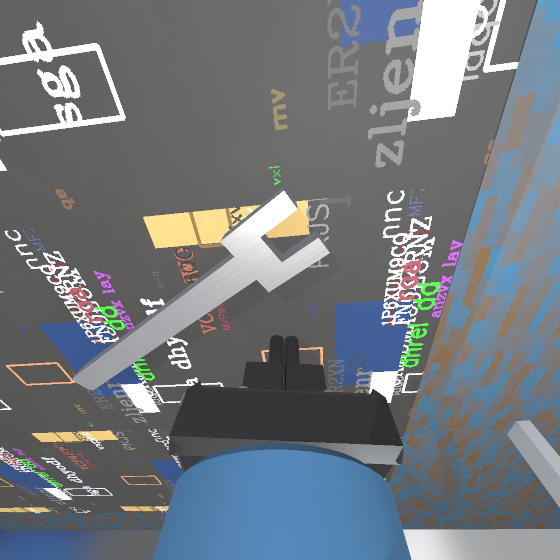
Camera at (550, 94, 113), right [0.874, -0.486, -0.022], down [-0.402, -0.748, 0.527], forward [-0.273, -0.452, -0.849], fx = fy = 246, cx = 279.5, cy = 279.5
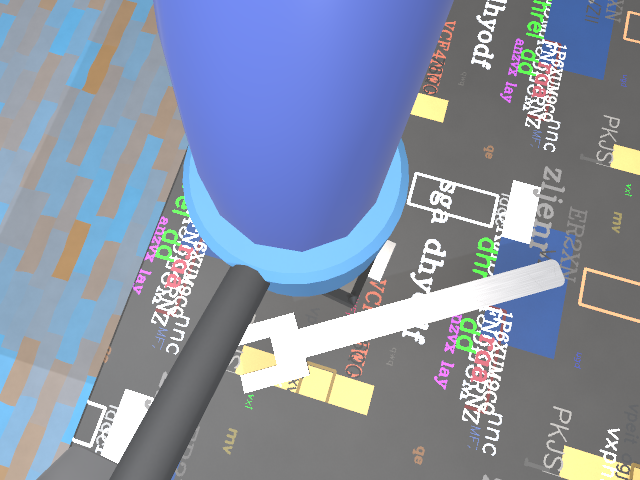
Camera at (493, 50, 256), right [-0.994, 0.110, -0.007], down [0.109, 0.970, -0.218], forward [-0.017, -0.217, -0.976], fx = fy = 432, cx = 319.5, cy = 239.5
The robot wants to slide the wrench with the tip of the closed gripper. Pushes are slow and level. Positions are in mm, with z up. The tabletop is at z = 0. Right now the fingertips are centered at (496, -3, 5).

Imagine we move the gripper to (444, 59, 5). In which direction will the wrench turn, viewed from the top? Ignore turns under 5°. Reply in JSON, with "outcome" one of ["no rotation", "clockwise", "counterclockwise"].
{"outcome": "no rotation"}

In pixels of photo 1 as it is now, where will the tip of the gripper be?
(147, 302)

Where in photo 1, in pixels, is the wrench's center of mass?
(181, 310)

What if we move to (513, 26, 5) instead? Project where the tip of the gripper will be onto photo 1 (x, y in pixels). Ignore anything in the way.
(284, 296)
